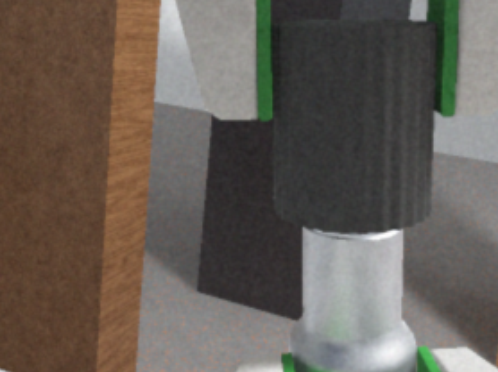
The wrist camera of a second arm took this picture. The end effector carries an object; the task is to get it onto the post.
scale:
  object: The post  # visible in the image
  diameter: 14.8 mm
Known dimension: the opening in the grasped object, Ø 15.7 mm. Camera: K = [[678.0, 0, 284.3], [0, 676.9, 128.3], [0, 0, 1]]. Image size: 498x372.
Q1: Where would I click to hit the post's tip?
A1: (352, 220)
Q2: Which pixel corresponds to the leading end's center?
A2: (351, 206)
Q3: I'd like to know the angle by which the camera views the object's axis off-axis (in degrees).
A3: 72 degrees
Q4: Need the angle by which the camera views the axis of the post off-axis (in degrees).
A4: 70 degrees
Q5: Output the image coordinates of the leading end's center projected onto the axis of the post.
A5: (352, 176)
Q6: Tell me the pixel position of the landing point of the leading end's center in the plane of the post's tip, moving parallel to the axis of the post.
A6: (351, 256)
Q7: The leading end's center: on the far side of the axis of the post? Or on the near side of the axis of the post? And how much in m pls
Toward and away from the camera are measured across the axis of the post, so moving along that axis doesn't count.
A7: near side, 0.014 m
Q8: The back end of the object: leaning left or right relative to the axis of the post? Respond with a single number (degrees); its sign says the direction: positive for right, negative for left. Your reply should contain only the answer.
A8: 0
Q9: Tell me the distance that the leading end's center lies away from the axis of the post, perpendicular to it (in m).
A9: 0.014 m
